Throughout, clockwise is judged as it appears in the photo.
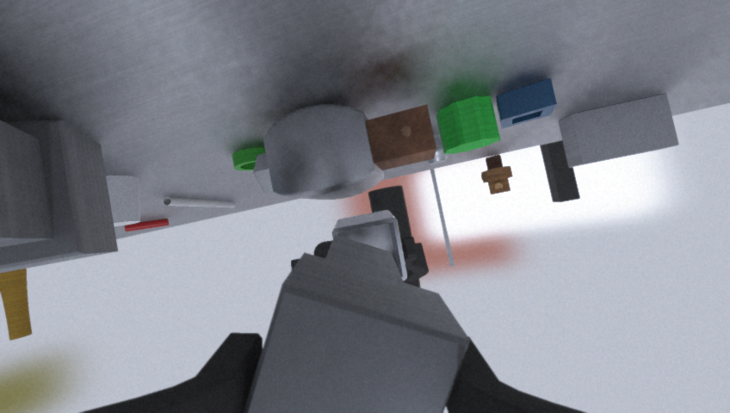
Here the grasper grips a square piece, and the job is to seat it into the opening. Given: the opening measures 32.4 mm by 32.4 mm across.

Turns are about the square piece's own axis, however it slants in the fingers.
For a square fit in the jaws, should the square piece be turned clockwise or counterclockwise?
counterclockwise
